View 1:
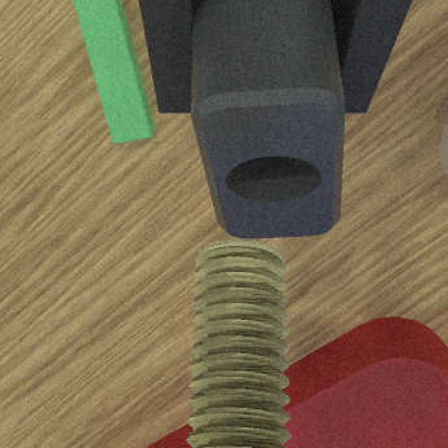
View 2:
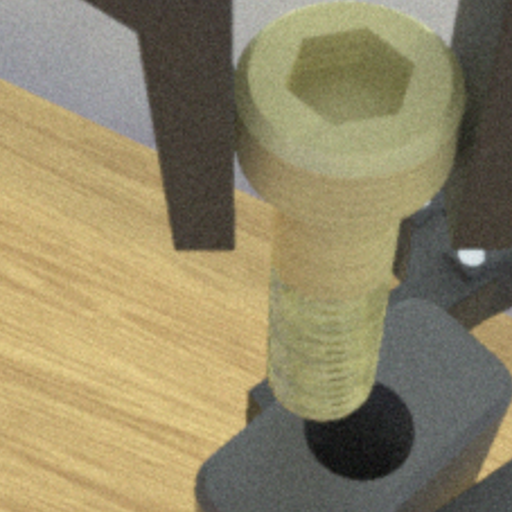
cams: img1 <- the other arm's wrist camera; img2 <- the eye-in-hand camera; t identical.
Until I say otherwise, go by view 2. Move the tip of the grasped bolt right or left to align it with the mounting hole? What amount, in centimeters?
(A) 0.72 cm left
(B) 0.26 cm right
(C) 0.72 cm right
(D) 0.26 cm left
C
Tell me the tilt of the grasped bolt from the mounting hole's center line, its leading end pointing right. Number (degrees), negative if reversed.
2
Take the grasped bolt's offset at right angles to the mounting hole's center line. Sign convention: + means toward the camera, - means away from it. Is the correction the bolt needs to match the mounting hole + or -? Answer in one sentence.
The correction is +.
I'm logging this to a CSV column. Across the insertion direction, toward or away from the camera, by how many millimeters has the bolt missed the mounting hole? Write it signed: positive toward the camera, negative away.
-1.3
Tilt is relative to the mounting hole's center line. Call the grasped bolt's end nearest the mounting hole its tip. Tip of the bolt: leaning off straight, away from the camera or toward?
Toward
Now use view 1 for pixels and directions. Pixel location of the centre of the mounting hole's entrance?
(273,180)
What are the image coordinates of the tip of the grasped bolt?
(240,256)
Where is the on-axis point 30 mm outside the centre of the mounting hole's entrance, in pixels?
(284,352)
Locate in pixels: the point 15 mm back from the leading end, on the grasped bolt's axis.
(239,344)
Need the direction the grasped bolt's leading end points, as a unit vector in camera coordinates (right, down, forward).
[0.06, -0.79, 0.61]
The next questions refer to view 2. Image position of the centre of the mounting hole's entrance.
(359,428)
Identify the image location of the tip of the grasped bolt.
(320,374)
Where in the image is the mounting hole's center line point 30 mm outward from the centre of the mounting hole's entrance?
(379,337)
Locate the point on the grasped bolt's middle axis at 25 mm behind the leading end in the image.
(328,284)
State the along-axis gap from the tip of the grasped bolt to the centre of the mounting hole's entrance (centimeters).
1.28 cm
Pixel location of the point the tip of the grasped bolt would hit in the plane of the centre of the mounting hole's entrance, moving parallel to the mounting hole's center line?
(314,410)
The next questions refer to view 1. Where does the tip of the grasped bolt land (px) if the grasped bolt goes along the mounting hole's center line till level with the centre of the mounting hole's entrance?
(238,190)
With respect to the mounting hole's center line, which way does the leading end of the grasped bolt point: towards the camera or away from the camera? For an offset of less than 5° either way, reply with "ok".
ok
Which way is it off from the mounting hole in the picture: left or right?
Left
